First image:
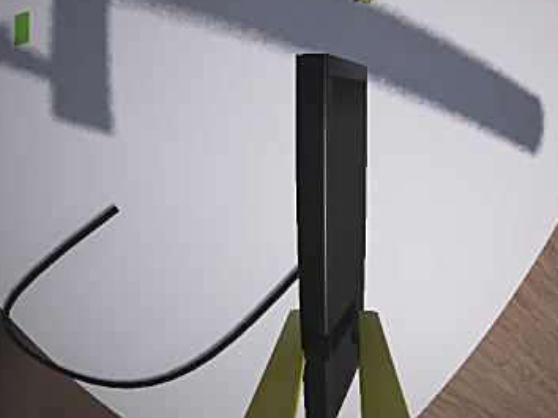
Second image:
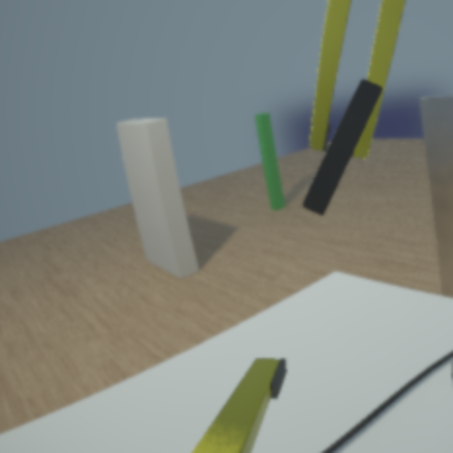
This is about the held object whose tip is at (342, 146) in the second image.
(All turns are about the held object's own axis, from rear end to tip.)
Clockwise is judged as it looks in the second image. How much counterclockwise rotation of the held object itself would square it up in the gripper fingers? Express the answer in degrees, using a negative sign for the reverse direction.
15
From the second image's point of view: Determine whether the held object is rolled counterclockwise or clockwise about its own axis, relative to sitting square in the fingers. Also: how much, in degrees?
Clockwise, 15°
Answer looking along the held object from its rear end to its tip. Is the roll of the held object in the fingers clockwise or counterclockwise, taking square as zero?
Counterclockwise
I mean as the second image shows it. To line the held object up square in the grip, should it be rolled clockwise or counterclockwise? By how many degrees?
Counterclockwise, 15°
